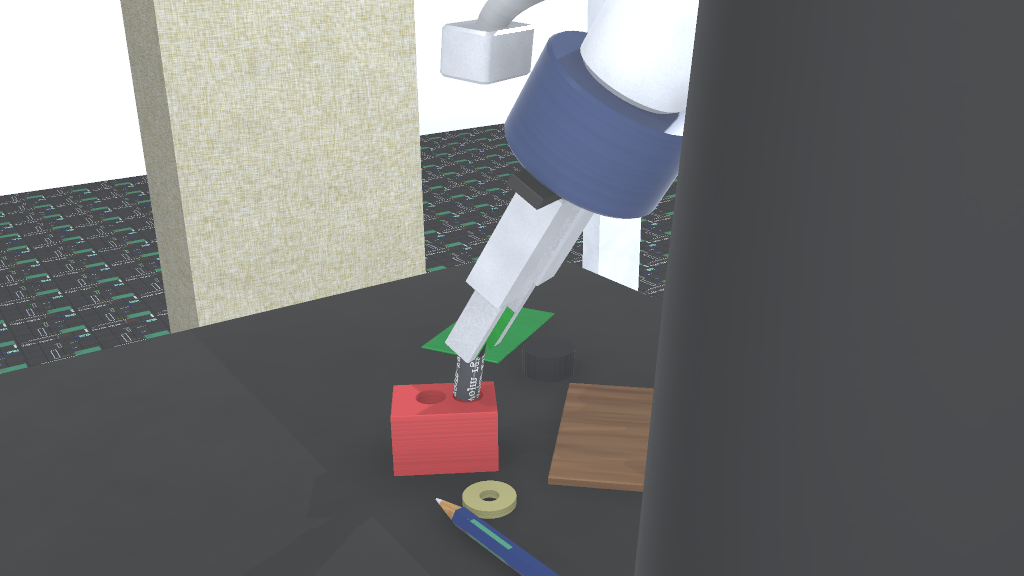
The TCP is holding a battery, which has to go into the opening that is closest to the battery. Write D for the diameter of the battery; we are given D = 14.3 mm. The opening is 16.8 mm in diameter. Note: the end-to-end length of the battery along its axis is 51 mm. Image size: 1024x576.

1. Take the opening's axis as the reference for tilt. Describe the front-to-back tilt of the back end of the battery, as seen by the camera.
Leaning toward the camera

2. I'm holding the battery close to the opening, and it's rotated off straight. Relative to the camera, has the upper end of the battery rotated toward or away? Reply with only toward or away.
toward

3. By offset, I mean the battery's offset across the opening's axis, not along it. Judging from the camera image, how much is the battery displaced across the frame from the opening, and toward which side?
0.8 mm toward the left

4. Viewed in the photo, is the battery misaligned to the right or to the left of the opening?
Left

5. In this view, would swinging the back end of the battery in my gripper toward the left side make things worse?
No
